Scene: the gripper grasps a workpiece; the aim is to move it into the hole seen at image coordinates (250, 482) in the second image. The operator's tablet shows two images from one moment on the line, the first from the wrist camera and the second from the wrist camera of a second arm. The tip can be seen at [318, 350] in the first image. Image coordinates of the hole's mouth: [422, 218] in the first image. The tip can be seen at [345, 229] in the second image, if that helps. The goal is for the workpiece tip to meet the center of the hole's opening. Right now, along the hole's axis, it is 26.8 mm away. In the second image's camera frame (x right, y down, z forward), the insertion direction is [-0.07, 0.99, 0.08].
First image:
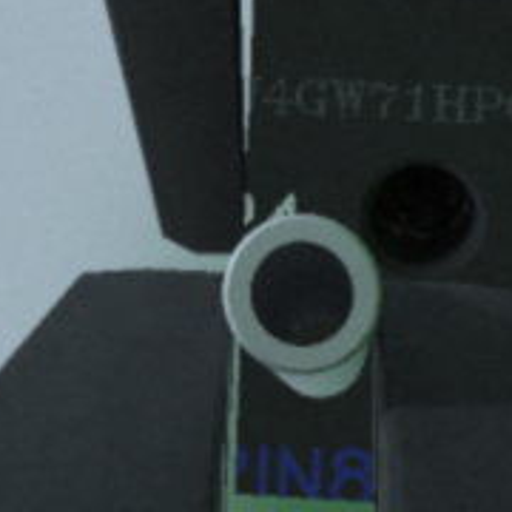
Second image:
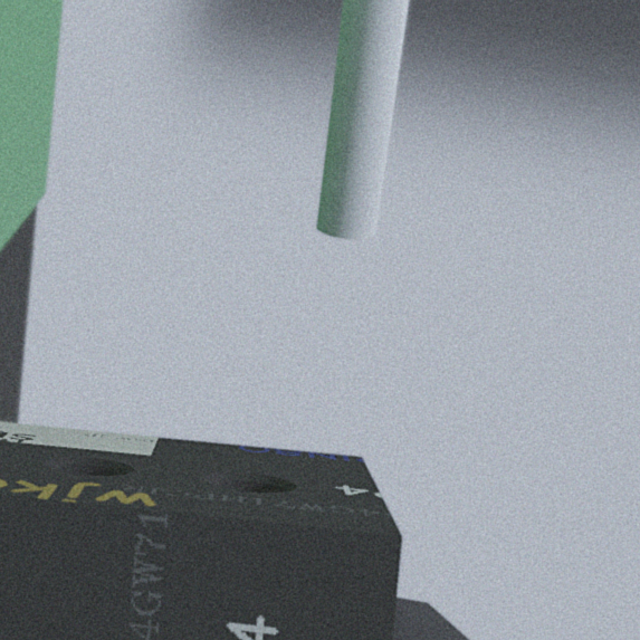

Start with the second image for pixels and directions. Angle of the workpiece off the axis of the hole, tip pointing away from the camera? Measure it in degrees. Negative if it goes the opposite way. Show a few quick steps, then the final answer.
If it were straight, the workpiece would be seen about 90° from end-on
It's seen about 72° from end-on
Its rear end leans 90 - 72 = 18° closer to the camera, so its tip points farther from the camera
Final answer: 18
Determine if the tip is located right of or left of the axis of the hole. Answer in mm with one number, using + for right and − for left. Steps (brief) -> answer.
Tip at [345, 229], hole at [250, 482]
Gap along the axis ≈ 26.8 mm
Pushed straight in, it lands at [322, 485]
Its miss has a component of 72.0 px right
Scale that way ≈ 9.73 px/mm
Offset = 72.0 / 9.73 = 7.4 mm
Final answer: 7.4
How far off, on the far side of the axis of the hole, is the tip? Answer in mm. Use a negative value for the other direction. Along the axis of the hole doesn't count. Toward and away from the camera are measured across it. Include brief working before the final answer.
The second image: tip at [345, 229], hole at [250, 482]
The first image: tip at [318, 350], hole at [422, 218]
Let g be the gap along the axis, d the offset away from the second image's camera, and s the offset to the right in the second image
s ≈ 7.4 mm
In the second image it looks 26.8 mm out along the axis: 0.98 g + 0.2 d - 0.01 s = 26.8
In the first image it looks 8.1 mm out along the axis: 0.26 g + 0.95 d - 0.18 s = 8.1
Solving: g = 26.9 mm, d = 2.6 mm
Final answer: 2.6
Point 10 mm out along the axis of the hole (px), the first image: [426, 254]
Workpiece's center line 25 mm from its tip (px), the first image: [316, 340]
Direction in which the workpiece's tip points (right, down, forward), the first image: [0.08, 0.22, 0.97]
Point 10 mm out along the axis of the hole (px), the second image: [258, 387]
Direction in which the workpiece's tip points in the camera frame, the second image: [-0.04, 0.92, 0.39]
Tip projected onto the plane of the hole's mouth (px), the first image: [321, 243]
